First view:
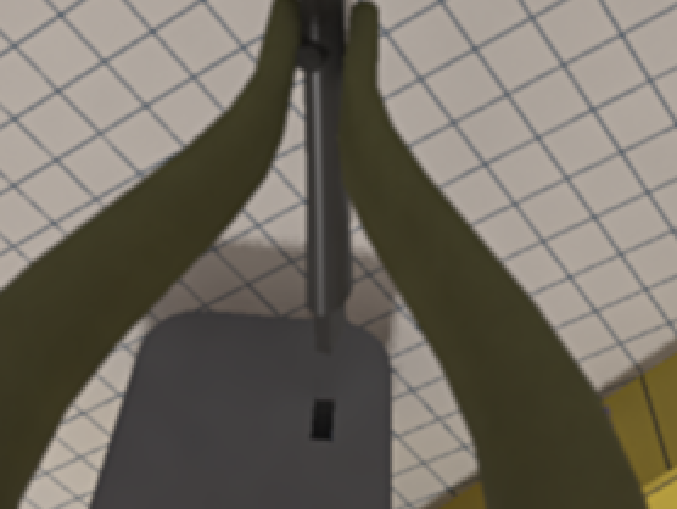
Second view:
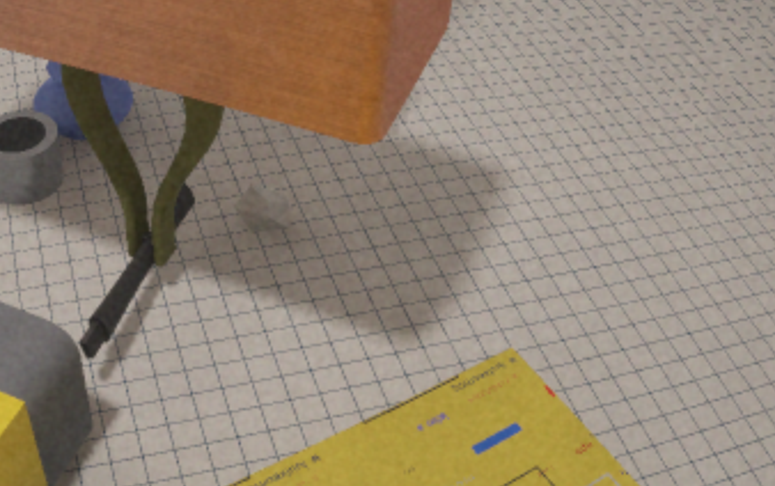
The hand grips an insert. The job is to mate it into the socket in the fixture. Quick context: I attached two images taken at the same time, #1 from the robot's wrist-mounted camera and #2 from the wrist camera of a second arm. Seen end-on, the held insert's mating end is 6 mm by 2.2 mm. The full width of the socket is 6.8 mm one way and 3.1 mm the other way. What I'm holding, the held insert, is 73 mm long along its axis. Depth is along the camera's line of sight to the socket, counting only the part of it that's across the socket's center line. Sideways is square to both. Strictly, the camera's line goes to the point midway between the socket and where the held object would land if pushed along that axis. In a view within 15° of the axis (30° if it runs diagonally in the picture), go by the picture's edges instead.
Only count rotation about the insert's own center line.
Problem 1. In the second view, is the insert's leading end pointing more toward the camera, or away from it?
toward

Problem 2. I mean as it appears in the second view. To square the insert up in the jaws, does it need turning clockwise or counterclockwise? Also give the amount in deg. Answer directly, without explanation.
clockwise, 18 degrees
